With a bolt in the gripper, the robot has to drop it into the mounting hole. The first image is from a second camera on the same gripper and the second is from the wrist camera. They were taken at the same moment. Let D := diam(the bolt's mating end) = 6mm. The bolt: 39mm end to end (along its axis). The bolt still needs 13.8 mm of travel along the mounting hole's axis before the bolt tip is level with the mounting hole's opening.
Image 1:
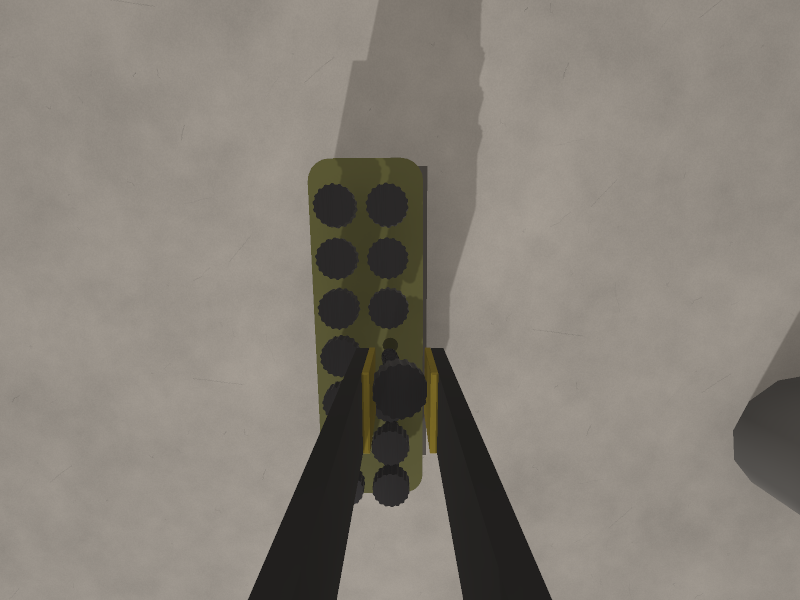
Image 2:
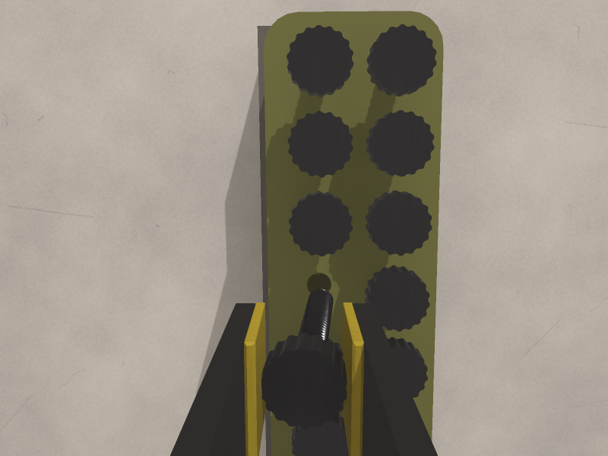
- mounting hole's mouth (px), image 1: (390, 345)
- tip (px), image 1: (389, 355)
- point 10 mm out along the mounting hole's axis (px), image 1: (389, 353)
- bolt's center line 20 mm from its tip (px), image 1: (394, 371)
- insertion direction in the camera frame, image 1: [0.00, -0.16, 0.99]
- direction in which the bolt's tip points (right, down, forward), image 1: [-0.10, -0.07, 0.99]
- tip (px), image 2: (320, 300)
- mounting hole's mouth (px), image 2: (319, 284)
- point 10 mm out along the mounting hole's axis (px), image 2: (320, 295)
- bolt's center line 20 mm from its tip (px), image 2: (313, 338)
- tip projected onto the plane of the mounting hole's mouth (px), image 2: (319, 285)
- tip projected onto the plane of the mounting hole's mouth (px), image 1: (390, 344)
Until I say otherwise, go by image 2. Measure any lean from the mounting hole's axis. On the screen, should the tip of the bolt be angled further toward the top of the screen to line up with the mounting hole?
No
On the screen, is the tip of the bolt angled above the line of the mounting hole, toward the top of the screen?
Yes
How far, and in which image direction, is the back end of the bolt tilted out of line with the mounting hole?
6° to the left
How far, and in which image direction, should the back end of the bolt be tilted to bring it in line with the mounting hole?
6° to the right
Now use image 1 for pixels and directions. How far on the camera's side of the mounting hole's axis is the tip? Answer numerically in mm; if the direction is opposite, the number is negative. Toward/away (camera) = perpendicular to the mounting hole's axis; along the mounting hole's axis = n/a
0.1
